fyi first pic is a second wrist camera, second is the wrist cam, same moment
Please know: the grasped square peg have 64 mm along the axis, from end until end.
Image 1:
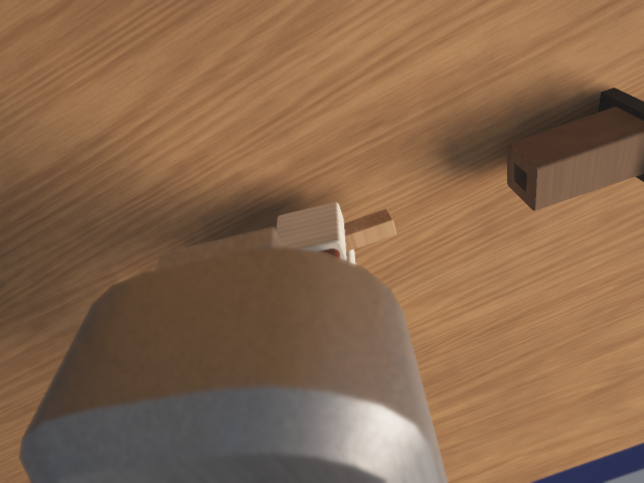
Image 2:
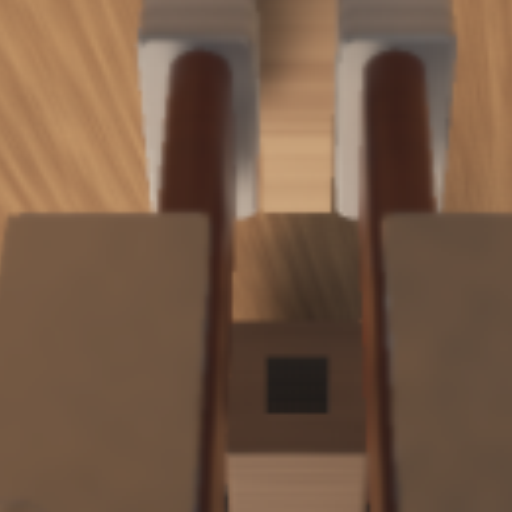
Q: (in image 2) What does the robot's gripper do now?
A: It's lined up and straight, so push it straight in.
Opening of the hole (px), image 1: (520, 177)
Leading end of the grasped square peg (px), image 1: (392, 221)
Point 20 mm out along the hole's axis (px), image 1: (469, 195)
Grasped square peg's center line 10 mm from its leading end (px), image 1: (367, 229)
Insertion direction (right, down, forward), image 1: [0.94, -0.33, -0.06]
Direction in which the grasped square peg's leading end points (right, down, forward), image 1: [0.94, -0.33, -0.06]
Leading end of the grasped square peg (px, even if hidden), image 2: (296, 186)
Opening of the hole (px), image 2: (297, 384)
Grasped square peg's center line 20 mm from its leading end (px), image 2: (296, 84)
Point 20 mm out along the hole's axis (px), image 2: (297, 316)
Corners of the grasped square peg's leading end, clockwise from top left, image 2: (268, 162), (325, 162), (326, 211), (267, 211)
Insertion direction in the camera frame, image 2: [0.00, 0.63, 0.78]
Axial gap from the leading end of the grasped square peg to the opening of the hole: 50.6 mm
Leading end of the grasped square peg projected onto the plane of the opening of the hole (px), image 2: (296, 382)
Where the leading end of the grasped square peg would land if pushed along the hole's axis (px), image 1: (519, 177)
